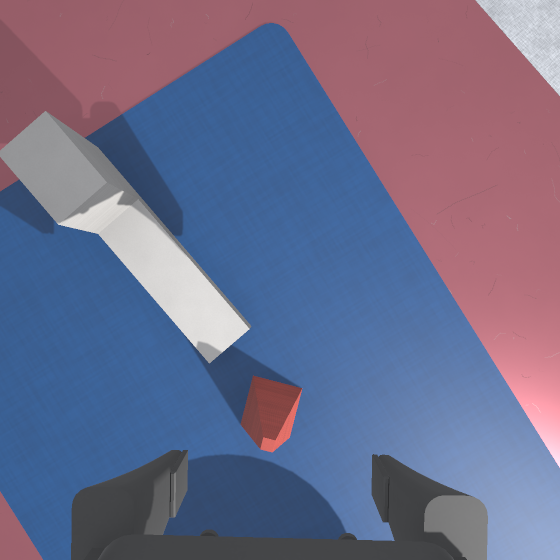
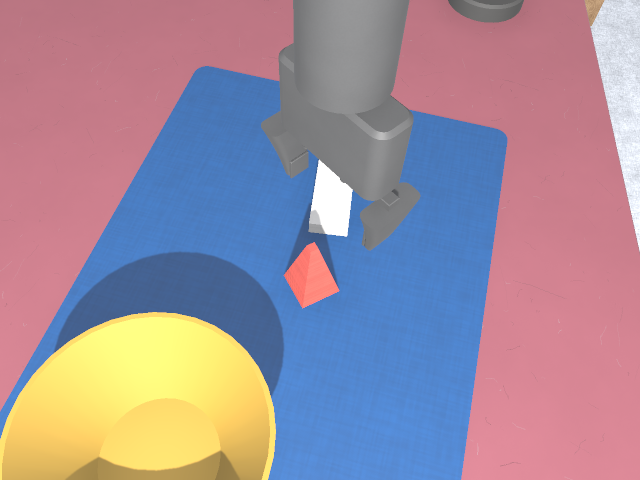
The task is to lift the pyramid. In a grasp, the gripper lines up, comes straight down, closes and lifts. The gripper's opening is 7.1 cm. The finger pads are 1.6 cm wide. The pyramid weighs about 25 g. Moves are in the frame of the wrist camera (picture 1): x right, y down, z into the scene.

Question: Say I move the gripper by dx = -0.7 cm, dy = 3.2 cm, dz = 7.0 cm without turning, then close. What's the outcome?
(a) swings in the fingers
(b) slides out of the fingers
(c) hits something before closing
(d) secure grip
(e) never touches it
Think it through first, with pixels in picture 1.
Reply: Open fingertips: (205, 463) and (329, 466)
Their height above the table: 3.8 cm
Way in: clear.
Between the pads: nothing. They close 0.3 cm to the side of it.
Answer: e
